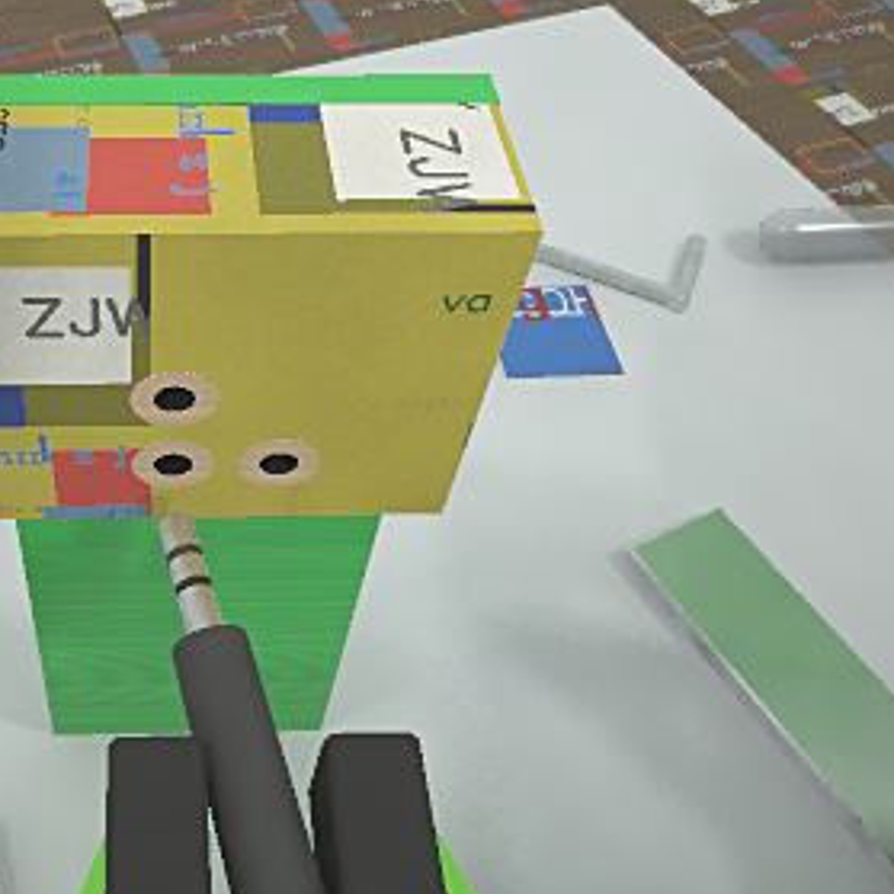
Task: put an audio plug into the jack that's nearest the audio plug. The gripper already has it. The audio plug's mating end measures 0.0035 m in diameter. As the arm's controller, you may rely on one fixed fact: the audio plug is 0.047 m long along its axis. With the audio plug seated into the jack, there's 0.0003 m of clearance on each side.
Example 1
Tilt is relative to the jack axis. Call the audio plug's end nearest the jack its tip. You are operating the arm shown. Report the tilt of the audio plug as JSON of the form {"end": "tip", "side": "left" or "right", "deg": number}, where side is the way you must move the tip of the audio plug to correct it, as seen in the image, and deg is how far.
{"end": "tip", "side": "right", "deg": 12}
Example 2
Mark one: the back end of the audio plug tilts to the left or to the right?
right
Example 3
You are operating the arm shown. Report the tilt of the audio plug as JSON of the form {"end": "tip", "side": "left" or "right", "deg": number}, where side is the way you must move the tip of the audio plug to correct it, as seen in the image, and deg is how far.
{"end": "tip", "side": "right", "deg": 12}
